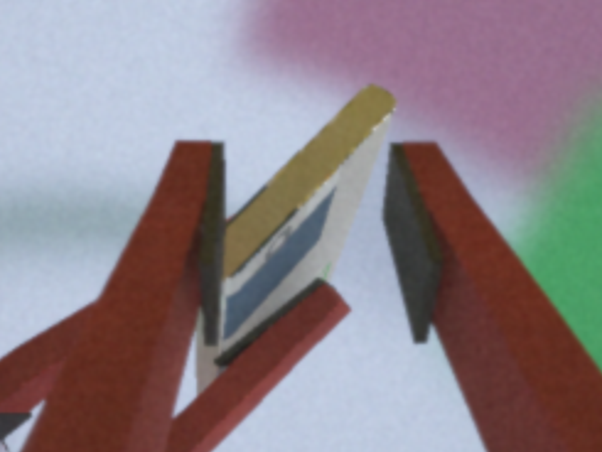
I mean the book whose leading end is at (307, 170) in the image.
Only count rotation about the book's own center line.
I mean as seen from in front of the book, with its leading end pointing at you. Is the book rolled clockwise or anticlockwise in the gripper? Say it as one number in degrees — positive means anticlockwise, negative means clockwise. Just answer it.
+17
